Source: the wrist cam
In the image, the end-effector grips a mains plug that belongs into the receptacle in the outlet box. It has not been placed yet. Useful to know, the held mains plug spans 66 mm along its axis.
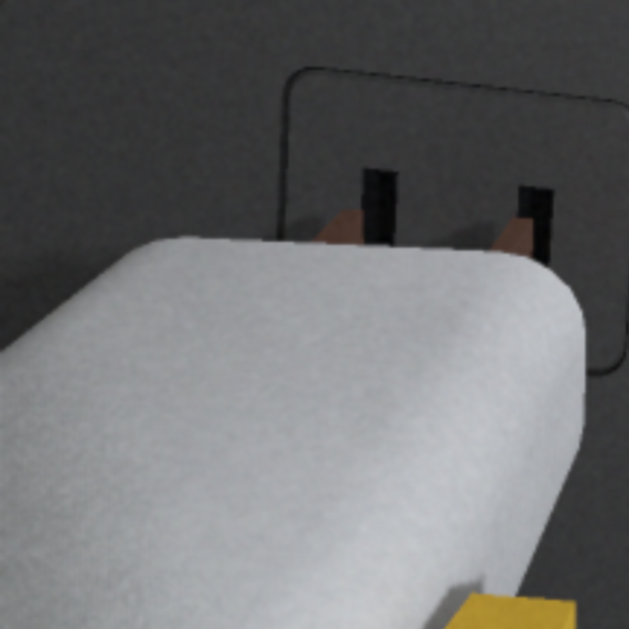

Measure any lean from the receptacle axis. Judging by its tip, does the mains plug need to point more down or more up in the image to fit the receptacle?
down

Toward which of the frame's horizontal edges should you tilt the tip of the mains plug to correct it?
Toward the bottom edge

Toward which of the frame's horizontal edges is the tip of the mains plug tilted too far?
Toward the top edge

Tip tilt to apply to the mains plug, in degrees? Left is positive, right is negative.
-5°

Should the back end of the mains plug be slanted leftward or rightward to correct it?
It should be slanted leftward.

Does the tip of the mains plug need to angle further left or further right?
Further right

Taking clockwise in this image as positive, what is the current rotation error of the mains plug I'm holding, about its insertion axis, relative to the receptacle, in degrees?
-2°

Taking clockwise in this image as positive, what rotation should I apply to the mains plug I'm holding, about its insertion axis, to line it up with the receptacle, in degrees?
+2°

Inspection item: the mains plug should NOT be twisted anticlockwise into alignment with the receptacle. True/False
True

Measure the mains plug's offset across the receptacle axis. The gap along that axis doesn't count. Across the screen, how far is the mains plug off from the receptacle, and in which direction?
0.8 mm to the right
